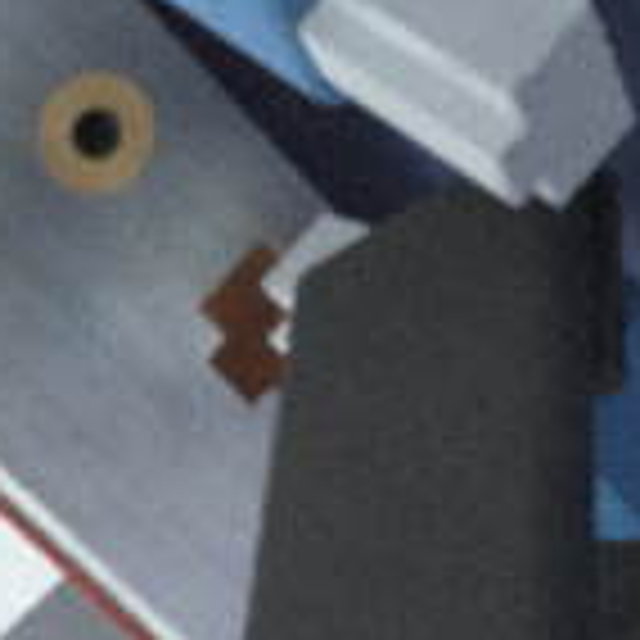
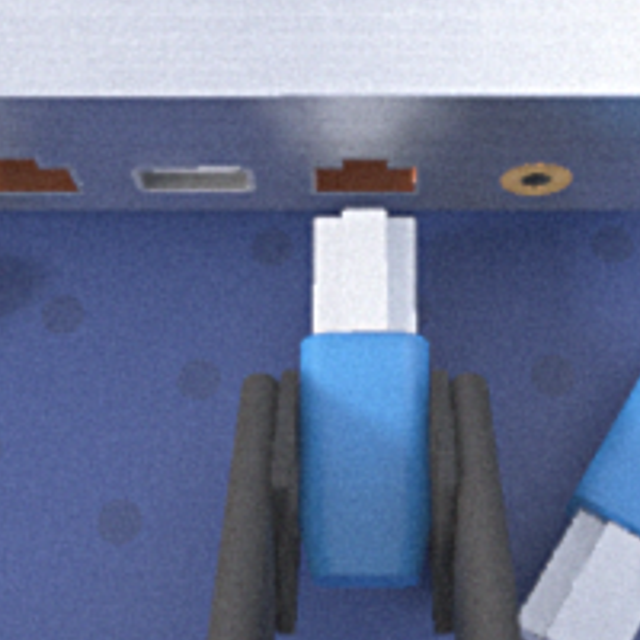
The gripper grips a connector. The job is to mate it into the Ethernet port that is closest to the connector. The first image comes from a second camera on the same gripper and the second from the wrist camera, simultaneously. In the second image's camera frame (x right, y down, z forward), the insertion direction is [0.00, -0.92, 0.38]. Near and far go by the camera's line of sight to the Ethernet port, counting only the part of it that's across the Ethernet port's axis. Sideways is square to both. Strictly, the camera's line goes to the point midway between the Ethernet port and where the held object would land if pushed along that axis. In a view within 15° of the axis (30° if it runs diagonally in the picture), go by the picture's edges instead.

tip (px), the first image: (341, 302)
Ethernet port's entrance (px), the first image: (281, 326)
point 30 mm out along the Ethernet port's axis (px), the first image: (477, 420)
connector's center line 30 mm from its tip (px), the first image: (559, 384)
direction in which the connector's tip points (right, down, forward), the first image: [-0.51, -0.06, 0.86]
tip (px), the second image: (364, 227)
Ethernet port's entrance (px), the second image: (365, 179)
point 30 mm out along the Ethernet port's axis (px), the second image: (365, 424)
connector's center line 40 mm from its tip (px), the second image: (364, 565)
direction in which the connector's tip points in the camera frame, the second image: [0.00, -0.93, 0.36]
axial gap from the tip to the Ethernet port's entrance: 0.46 cm
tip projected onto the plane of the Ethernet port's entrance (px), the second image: (364, 192)
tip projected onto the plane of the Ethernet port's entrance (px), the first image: (314, 290)

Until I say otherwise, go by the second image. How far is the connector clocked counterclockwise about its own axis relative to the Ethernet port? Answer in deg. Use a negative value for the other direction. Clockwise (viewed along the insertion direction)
0

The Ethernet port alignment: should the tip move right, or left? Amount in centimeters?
right, 0.01 cm

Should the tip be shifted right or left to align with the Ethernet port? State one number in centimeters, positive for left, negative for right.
-0.01

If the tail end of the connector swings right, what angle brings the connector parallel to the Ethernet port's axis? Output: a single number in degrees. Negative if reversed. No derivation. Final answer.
0

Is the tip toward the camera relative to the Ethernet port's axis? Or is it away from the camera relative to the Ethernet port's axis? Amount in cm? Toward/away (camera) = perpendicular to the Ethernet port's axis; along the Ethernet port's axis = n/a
away, 0.36 cm

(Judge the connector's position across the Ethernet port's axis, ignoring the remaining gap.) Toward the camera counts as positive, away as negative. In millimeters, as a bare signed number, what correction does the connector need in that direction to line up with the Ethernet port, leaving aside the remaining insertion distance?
3.6

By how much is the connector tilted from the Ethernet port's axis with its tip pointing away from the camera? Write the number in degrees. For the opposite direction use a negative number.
-1

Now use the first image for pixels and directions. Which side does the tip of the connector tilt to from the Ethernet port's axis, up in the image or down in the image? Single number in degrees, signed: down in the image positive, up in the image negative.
1
